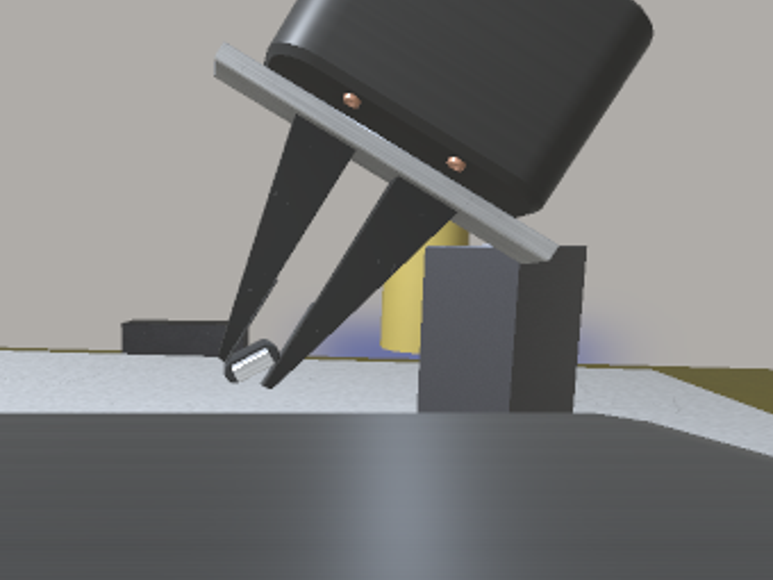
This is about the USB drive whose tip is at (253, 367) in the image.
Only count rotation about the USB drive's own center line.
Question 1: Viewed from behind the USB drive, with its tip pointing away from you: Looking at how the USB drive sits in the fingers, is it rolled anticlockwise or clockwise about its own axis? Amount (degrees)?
30.2° anticlockwise
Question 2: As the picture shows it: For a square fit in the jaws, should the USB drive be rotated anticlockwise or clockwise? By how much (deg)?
30.2° anticlockwise
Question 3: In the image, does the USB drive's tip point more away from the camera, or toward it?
Toward
